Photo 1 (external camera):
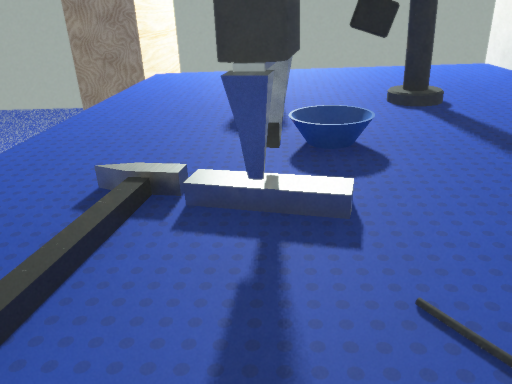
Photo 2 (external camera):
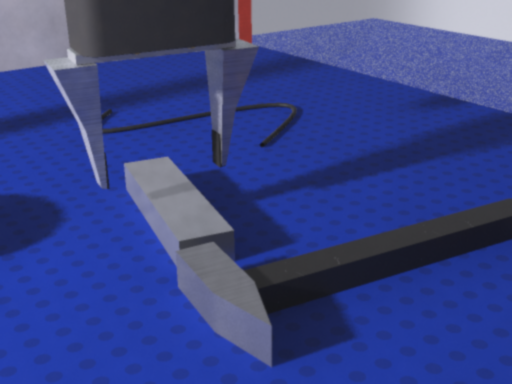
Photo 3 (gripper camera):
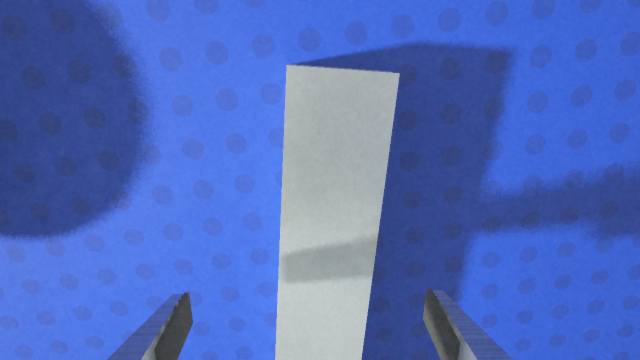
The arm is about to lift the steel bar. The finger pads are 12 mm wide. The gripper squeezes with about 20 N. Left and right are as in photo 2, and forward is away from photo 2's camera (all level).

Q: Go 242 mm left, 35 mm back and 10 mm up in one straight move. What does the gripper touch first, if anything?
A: Nothing
